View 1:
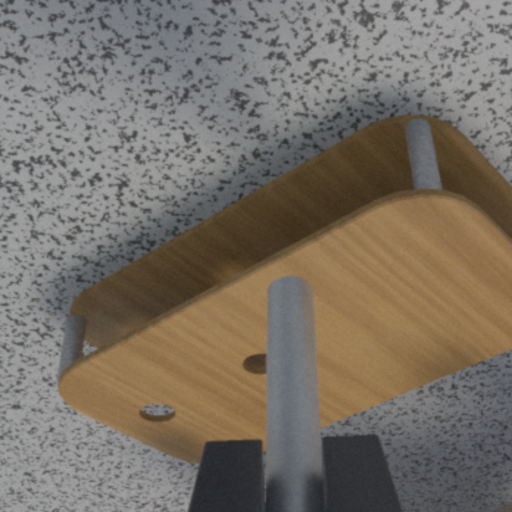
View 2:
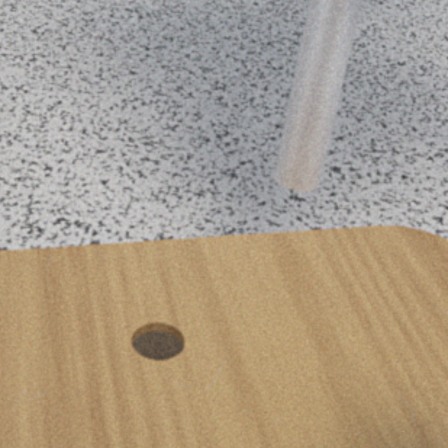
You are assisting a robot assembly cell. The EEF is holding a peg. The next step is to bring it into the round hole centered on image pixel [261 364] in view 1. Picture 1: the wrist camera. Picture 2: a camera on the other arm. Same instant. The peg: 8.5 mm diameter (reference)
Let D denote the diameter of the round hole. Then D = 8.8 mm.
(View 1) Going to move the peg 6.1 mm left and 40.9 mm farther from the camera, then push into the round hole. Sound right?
No. Swing the peg's rear end 10° farther from the camera, pivoting on its tip. Then make that move, and slide it straight in.
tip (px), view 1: (290, 292)
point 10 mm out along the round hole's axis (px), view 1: (262, 403)
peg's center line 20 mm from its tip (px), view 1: (292, 376)
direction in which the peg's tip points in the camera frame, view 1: [-0.03, -0.63, 0.77]
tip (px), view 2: (295, 181)
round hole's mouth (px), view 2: (158, 341)
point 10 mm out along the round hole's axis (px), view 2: (161, 294)
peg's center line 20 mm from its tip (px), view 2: (319, 76)
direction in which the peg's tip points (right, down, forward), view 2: [-0.14, 0.86, 0.50]
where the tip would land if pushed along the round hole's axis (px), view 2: (287, 226)
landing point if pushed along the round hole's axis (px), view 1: (288, 248)

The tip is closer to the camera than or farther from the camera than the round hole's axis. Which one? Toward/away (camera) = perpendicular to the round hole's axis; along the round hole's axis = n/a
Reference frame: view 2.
farther

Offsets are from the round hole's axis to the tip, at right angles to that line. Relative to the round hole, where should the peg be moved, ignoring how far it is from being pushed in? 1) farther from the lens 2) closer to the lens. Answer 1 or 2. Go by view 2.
2
